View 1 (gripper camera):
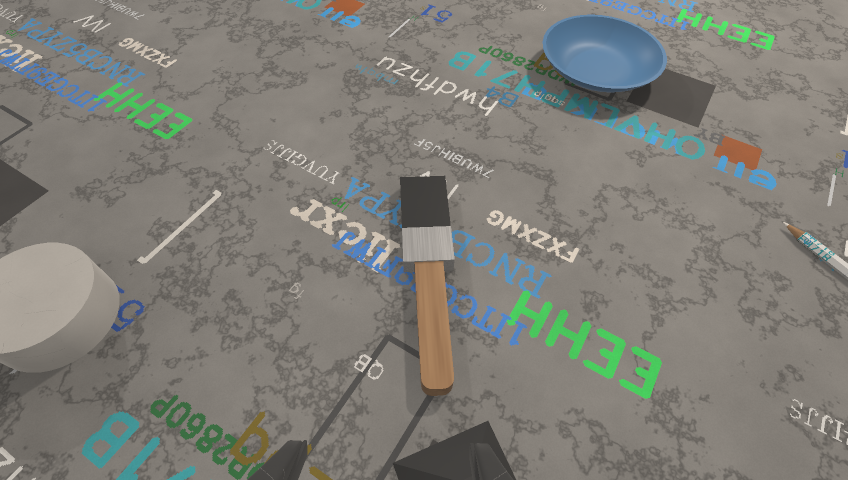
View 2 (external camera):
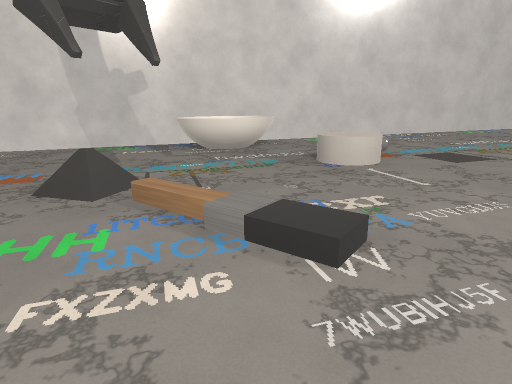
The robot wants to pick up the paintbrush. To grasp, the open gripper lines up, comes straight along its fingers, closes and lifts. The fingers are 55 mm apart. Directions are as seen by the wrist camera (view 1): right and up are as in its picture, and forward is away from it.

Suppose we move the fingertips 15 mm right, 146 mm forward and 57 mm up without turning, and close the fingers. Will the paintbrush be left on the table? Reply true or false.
false

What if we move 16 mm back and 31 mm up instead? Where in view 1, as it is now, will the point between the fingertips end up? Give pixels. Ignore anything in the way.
[384, 368]

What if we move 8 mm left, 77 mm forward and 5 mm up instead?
[384, 372]

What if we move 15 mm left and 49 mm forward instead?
[361, 400]

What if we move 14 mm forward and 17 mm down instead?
[391, 478]
